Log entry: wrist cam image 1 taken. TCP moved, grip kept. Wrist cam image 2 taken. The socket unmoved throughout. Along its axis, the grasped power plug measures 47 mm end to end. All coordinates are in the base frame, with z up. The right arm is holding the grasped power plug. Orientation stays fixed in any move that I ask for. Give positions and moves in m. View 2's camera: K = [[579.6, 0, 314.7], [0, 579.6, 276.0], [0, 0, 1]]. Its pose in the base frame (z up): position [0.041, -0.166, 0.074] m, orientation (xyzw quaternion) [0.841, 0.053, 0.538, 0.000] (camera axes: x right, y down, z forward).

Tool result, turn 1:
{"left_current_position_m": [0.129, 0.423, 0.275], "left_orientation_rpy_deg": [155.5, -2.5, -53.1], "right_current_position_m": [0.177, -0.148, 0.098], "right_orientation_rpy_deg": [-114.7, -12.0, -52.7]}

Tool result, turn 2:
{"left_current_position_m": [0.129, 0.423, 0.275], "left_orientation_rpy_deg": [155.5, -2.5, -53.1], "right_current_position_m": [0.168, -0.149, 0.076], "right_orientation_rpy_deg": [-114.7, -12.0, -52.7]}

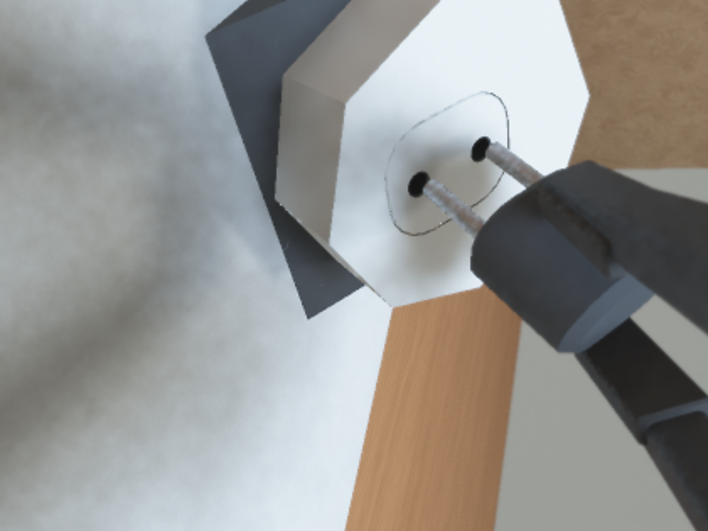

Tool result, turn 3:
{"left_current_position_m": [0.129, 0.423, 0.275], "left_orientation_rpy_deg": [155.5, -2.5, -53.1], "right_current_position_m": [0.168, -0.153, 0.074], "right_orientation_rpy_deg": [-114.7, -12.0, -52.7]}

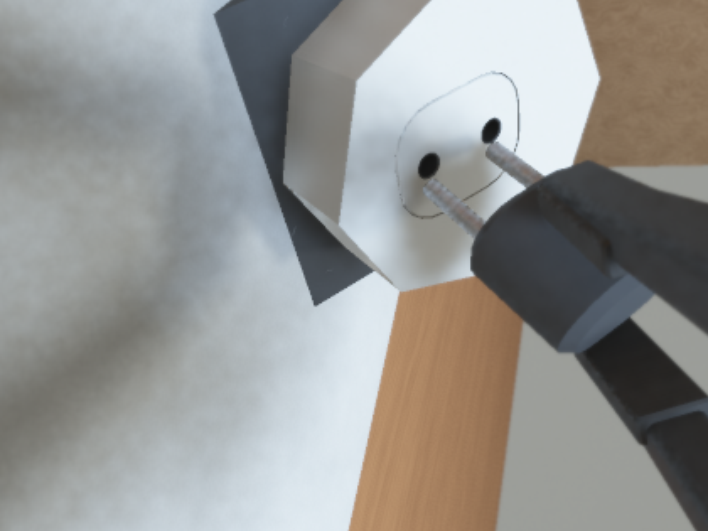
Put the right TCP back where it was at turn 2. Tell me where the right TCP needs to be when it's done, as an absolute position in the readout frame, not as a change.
[0.168, -0.149, 0.076]

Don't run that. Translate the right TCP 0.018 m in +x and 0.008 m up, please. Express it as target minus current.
[0.018, 0.000, 0.008]

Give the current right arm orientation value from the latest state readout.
[-114.7, -12.0, -52.7]
